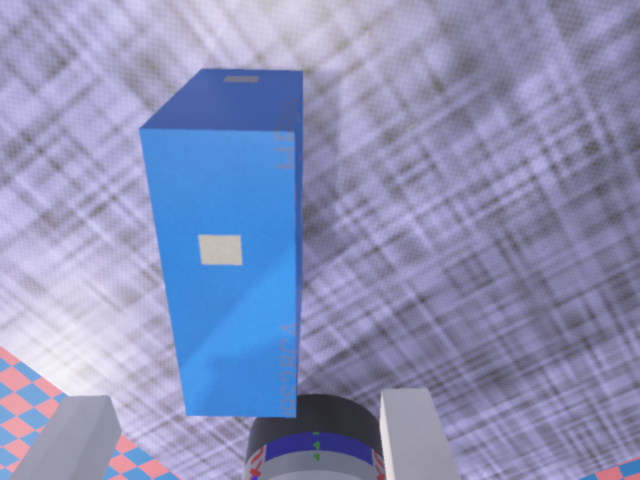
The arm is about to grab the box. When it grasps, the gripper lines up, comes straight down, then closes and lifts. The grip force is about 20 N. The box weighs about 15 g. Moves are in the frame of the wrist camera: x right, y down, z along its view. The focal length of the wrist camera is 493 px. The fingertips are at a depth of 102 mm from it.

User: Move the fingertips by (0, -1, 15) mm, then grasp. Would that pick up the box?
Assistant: No

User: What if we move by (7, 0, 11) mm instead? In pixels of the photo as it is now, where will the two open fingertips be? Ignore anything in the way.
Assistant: (167, 398) and (407, 393)

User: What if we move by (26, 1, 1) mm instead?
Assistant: (242, 415) and (504, 410)
